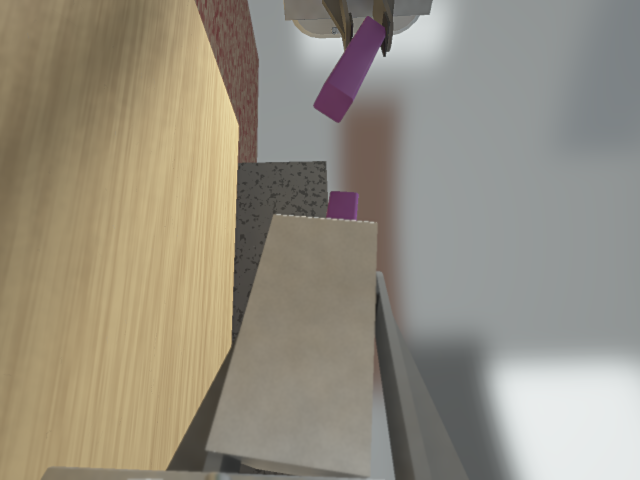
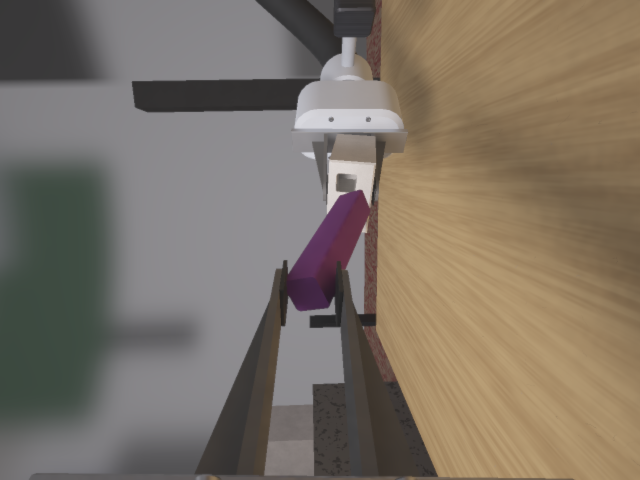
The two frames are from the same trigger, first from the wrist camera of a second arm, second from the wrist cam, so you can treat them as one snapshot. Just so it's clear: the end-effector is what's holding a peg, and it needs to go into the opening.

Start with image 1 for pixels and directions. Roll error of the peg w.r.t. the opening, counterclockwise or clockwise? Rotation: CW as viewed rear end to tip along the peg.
counterclockwise
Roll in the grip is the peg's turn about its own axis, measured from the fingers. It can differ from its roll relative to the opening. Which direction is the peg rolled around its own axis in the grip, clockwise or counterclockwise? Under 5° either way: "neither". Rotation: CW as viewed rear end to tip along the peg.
counterclockwise
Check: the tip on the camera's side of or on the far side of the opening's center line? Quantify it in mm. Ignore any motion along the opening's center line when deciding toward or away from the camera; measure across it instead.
camera's side, 17.7 mm
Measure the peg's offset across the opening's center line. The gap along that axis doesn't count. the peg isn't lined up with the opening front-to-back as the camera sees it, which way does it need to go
back, away from the camera
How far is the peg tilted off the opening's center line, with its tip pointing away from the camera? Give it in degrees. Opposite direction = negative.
1
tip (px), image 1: (332, 103)
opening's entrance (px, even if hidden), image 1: (334, 247)
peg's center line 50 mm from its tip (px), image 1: (358, 56)
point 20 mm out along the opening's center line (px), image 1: (339, 209)
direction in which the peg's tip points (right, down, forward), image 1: [-0.32, 0.76, -0.57]
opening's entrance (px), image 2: (346, 183)
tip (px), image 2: (354, 204)
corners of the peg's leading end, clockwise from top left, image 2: (337, 195), (362, 188), (371, 212), (347, 218)
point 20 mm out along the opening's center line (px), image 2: (344, 194)
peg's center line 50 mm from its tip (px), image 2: (328, 251)
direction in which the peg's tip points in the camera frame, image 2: [0.32, -0.52, 0.79]
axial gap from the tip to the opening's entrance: 69.5 mm
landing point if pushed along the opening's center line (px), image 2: (358, 161)
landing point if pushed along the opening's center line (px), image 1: (311, 212)
